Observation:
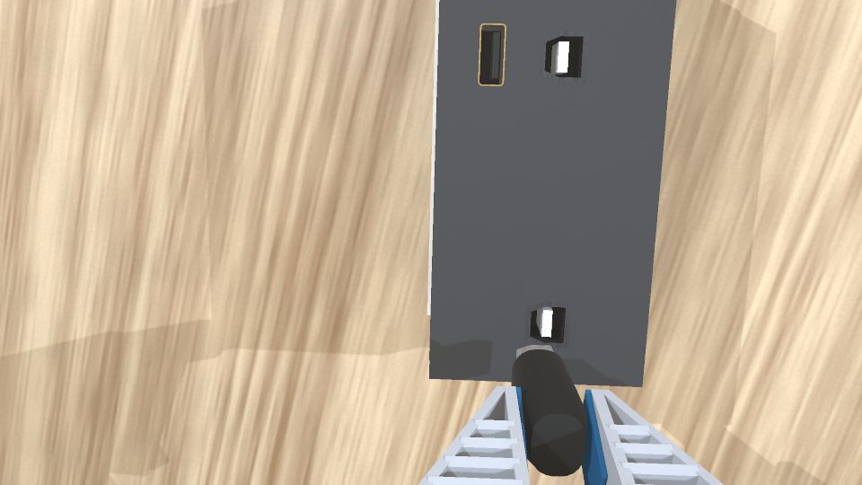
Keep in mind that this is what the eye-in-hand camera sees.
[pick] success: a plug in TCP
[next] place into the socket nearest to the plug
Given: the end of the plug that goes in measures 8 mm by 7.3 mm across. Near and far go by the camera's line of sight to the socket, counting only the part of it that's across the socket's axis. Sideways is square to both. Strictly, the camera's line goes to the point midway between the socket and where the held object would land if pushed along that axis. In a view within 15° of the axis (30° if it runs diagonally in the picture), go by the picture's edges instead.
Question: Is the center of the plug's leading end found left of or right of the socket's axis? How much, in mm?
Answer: left, 5.9 mm

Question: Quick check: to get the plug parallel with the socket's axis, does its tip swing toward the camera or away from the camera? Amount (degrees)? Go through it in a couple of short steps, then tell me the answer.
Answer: If it were straight, the plug would be seen about 21° from end-on
It's seen about 19° from end-on
Its rear end leans 21 - 19 = 2° toward the camera, so its tip points away from the camera
Final answer: toward, 2 degrees

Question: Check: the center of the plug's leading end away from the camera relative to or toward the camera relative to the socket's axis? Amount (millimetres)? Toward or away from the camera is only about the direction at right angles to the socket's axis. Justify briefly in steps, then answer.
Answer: Tip at (532, 362), socket at (547, 324)
Gap along the axis ≈ 11.9 mm
Pushed straight in, it lands at (527, 344)
Its miss has a component of 12.3 px away from the camera
Scale that way ≈ 4.12 px/mm
Offset = 12.3 / 4.12 = 3.0 mm
Final answer: away, 3.0 mm
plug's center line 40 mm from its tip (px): (556, 440)
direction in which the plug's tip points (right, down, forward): [0.05, -0.14, 0.99]
